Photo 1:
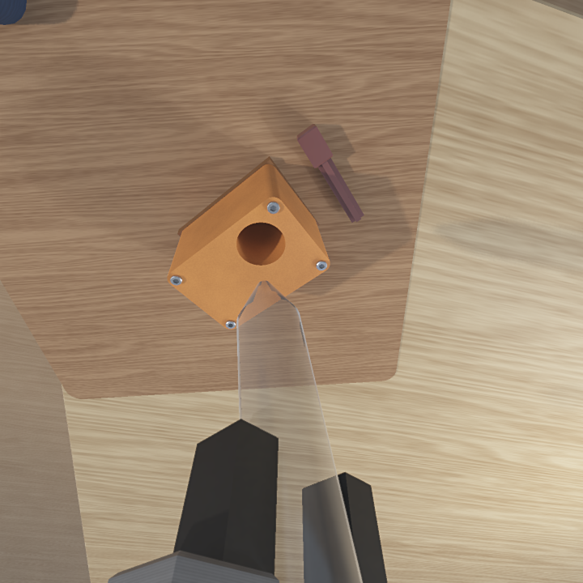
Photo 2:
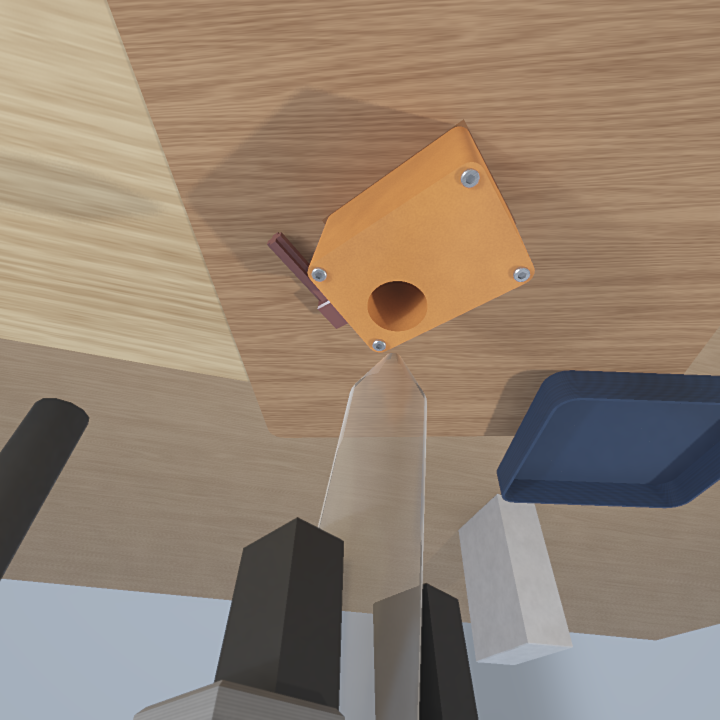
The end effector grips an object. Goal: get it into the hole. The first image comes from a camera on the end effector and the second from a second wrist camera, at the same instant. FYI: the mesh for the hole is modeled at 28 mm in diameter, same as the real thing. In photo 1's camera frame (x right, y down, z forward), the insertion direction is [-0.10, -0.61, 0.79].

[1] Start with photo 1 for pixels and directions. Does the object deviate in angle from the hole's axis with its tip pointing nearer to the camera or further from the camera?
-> Nearer

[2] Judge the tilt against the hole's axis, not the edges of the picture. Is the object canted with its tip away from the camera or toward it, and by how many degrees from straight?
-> Tip toward the camera, 3°

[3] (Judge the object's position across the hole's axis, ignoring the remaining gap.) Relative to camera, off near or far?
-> Far

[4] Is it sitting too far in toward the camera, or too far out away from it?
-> Too far out away from it

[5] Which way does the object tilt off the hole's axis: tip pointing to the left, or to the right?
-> Left
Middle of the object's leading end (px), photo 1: (264, 286)
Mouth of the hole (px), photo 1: (261, 244)
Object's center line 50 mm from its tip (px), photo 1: (275, 370)
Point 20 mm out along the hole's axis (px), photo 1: (262, 263)
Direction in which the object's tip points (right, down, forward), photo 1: [-0.14, -0.64, 0.76]
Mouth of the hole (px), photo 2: (397, 307)
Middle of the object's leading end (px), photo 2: (393, 359)
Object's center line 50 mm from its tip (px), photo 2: (379, 460)
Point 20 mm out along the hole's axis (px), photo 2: (395, 333)
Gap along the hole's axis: 39 mm
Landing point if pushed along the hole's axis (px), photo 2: (396, 305)
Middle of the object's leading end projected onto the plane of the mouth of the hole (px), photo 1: (261, 246)

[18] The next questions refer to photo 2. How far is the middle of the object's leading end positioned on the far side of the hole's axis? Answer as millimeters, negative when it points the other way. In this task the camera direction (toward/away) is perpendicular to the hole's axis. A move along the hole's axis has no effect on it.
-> -1
